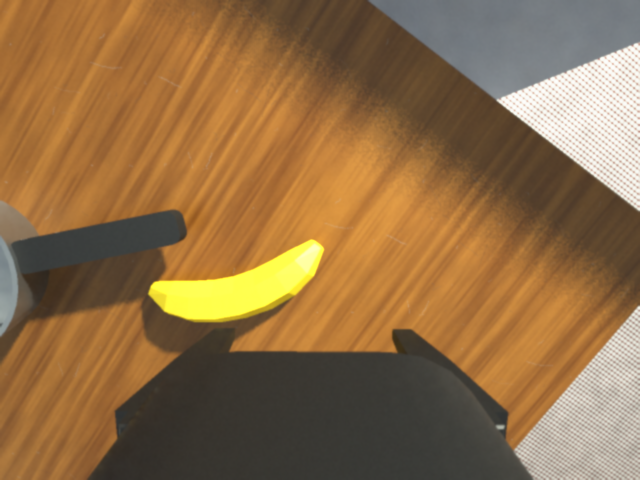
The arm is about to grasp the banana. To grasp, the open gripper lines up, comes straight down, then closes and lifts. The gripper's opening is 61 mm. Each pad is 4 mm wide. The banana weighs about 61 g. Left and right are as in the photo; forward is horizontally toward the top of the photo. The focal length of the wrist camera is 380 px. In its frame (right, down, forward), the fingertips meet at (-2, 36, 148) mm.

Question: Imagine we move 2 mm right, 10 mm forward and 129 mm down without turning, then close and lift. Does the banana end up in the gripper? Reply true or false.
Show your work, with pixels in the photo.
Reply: Open fingertips: (275, 245) and (360, 246)
Their height above the table: 8 mm
Way in: clear.
The fingers overlap it by 6 mm from their tips.
They only catch its edge, so the first finger pushes it aside.
Answer: false

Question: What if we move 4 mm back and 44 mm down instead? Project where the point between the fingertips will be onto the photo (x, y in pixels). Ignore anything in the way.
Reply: (314, 303)

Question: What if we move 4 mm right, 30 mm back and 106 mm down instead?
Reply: (320, 310)

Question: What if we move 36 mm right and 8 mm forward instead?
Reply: (406, 313)

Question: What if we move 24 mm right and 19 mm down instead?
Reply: (368, 314)

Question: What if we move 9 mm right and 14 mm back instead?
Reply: (337, 366)

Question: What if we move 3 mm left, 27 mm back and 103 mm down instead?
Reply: (310, 307)

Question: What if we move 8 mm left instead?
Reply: (293, 333)

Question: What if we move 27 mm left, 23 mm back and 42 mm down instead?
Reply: (260, 341)
